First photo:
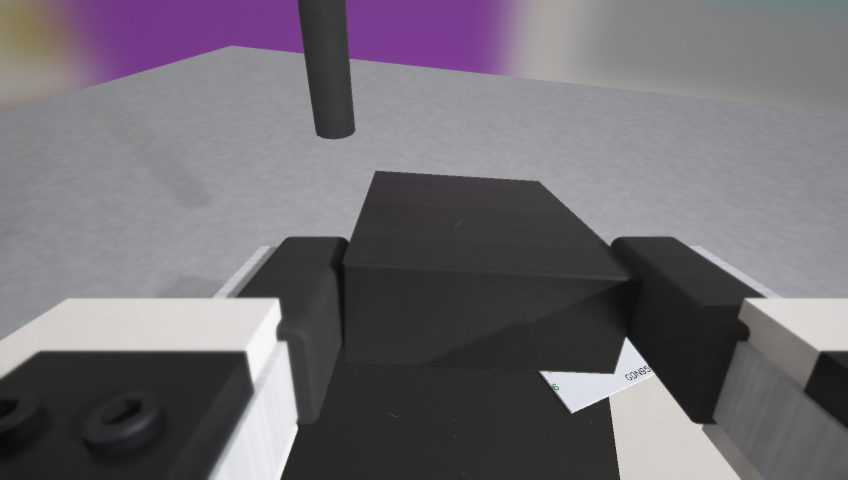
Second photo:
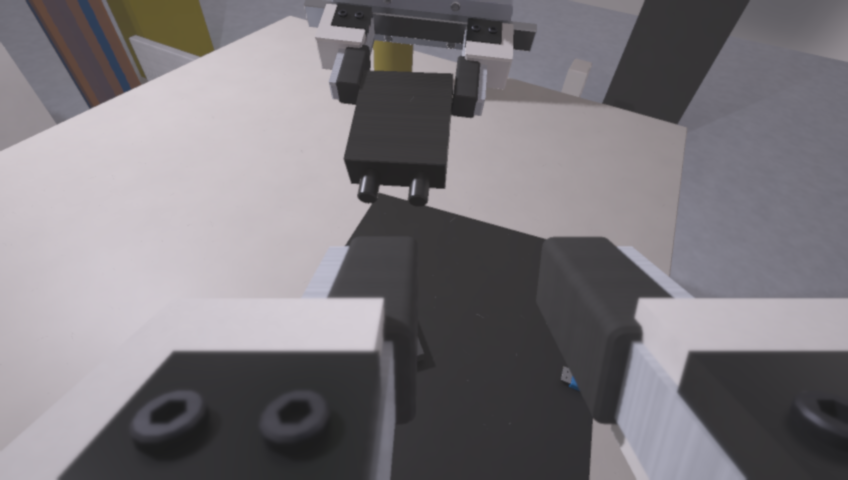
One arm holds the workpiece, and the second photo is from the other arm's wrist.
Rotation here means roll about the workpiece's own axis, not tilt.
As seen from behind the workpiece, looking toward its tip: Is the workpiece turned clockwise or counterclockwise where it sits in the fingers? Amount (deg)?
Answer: clockwise, 4 degrees

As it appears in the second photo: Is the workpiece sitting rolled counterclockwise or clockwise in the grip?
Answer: counterclockwise

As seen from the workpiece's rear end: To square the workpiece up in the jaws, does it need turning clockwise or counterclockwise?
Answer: counterclockwise

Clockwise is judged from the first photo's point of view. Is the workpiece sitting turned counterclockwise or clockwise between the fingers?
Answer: clockwise
